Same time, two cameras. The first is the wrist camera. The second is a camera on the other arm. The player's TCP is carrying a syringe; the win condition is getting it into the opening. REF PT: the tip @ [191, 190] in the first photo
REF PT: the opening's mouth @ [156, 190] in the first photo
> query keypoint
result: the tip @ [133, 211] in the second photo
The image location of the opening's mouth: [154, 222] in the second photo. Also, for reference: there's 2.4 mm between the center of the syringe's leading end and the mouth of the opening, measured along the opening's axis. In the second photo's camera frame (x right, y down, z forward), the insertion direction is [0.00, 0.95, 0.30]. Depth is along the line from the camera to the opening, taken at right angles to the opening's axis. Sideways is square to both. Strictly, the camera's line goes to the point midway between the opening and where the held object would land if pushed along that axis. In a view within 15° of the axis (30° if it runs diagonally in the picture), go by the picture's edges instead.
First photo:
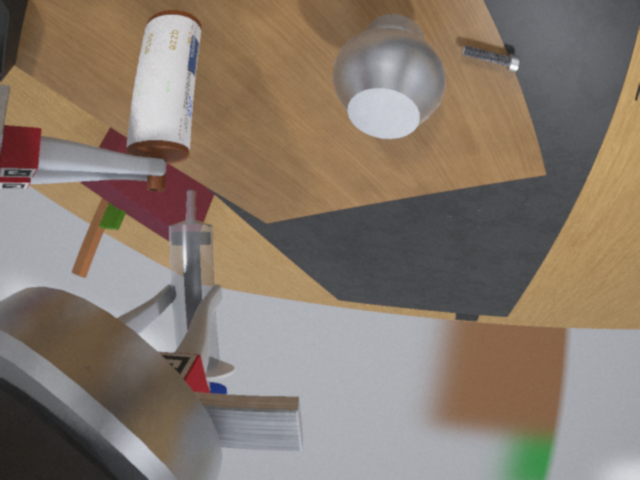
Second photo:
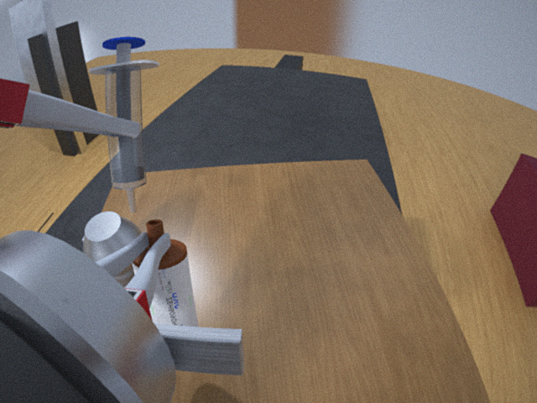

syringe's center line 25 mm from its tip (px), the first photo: [191, 240]
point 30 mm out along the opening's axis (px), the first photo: [155, 246]
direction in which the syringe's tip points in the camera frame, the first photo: [-0.03, -1.00, 0.04]
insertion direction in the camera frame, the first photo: [-0.03, -1.00, 0.04]
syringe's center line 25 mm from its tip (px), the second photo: [128, 173]
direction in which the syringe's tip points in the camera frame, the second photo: [0.00, 0.95, 0.30]
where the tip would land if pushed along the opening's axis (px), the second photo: [133, 215]
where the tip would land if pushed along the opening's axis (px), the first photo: [191, 186]
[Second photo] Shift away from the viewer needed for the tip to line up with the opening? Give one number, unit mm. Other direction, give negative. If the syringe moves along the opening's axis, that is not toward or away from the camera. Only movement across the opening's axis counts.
-18.2
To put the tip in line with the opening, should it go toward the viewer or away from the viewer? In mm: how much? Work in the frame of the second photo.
18.2 mm toward
